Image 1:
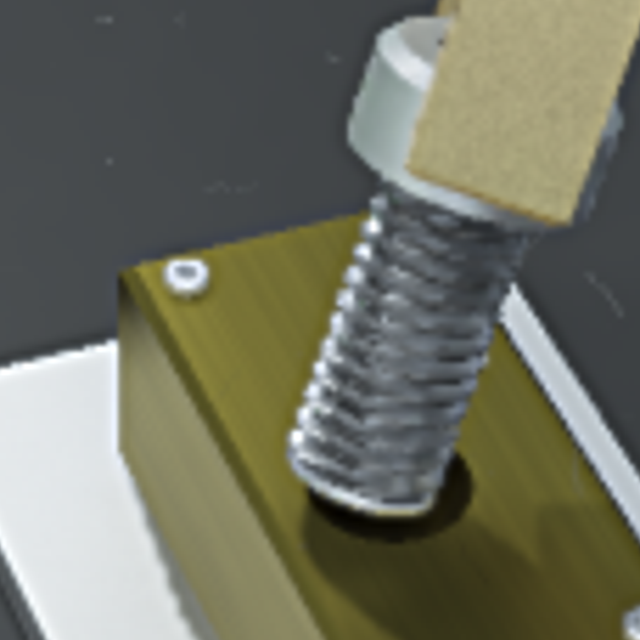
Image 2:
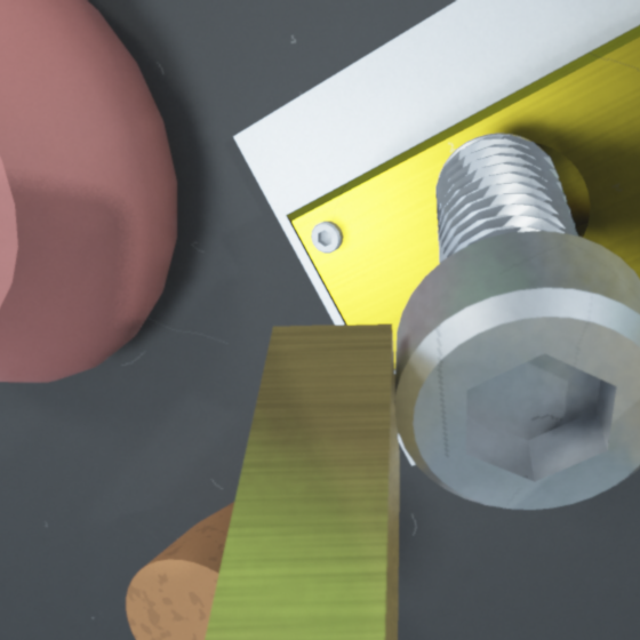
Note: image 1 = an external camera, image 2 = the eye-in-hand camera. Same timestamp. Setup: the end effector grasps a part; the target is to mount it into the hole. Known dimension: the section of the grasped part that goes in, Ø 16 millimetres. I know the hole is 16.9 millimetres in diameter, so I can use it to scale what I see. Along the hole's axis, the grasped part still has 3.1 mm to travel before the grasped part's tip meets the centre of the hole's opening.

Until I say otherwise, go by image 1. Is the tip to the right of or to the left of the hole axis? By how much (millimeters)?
Left, 3.0 mm

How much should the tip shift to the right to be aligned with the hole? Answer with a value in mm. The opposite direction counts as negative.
3.0

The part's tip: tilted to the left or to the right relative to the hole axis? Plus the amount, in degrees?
Left, 16 degrees

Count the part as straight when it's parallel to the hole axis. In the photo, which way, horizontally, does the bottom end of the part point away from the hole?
Left

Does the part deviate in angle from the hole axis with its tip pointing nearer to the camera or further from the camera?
Nearer

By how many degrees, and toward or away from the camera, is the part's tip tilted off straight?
19 degrees, toward the camera.

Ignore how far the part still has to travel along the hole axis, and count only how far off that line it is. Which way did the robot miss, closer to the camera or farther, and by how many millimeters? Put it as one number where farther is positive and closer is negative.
-2.9 mm

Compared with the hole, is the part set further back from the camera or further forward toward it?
Further forward
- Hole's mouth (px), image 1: [389, 483]
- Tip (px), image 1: [359, 478]
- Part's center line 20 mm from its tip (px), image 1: [423, 298]
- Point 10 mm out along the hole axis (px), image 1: [393, 408]
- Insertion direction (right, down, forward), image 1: [-0.03, 0.79, 0.62]
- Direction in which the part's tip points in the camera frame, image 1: [-0.31, 0.90, 0.32]
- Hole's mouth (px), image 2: [525, 208]
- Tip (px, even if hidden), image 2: [496, 189]
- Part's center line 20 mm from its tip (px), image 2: [511, 270]
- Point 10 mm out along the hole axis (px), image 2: [506, 225]
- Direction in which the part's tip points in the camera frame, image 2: [-0.02, -0.59, 0.81]
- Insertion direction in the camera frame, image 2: [0.32, -0.36, 0.88]
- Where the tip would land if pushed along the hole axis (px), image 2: [502, 184]
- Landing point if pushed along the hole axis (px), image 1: [357, 502]

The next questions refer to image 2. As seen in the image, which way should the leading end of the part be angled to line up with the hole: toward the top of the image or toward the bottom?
bottom

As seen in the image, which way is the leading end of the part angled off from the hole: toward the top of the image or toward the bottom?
top
